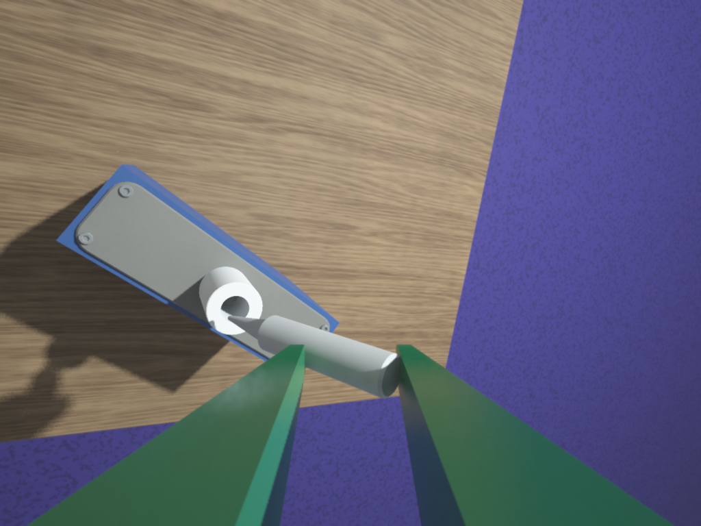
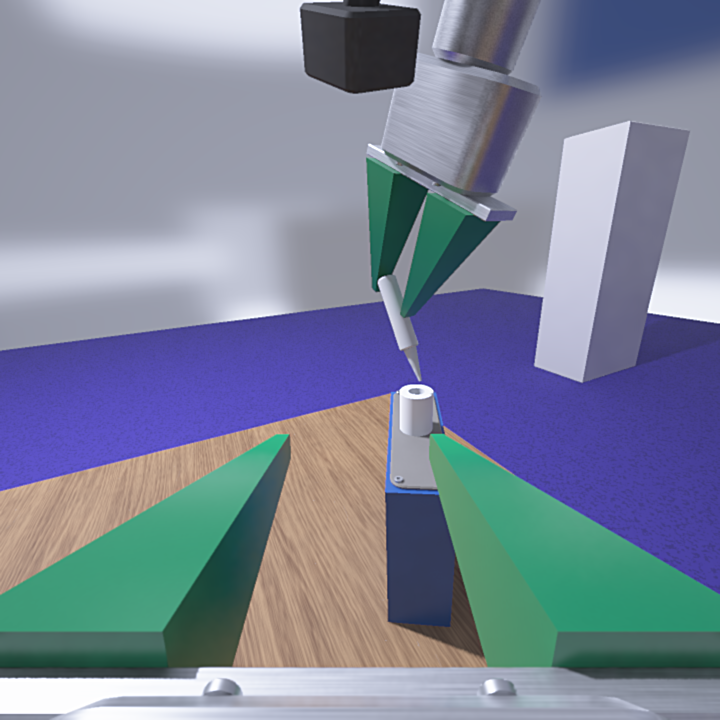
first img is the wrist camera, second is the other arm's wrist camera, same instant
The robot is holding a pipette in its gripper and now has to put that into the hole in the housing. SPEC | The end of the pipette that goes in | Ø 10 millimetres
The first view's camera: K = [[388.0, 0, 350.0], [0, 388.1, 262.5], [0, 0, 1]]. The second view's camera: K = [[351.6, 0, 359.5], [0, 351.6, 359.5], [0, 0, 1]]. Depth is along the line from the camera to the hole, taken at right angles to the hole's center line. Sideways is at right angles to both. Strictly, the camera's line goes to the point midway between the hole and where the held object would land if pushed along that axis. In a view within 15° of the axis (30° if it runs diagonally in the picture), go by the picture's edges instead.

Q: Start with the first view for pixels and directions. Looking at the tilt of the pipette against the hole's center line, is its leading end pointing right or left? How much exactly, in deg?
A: left, 26°

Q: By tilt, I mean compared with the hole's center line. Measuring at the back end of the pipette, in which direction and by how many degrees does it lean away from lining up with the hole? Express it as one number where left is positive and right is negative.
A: -26°

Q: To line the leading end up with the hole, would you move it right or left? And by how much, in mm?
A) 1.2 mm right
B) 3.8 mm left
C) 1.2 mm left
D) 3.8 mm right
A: D

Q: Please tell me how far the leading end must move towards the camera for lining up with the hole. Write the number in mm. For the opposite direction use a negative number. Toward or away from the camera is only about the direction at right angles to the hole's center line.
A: -1.6

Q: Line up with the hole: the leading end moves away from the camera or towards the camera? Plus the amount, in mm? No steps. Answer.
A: away, 1.6 mm

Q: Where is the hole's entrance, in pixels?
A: (235, 309)

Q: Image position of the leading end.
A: (229, 317)

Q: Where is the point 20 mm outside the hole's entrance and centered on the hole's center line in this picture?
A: (243, 324)

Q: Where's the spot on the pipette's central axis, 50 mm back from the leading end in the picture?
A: (315, 349)

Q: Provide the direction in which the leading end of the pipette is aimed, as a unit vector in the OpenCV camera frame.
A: [-0.80, -0.14, 0.58]

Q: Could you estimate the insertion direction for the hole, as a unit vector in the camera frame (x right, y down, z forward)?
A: [-0.44, -0.22, 0.87]

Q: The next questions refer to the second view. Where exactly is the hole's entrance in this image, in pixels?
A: (416, 391)

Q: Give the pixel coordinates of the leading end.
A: (420, 380)

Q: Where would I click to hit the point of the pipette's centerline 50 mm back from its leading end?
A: (399, 317)

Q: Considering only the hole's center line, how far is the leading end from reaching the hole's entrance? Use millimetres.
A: 9.9 mm

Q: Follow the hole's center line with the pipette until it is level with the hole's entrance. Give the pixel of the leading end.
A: (420, 393)

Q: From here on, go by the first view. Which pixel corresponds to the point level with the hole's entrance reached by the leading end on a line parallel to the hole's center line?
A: (225, 310)
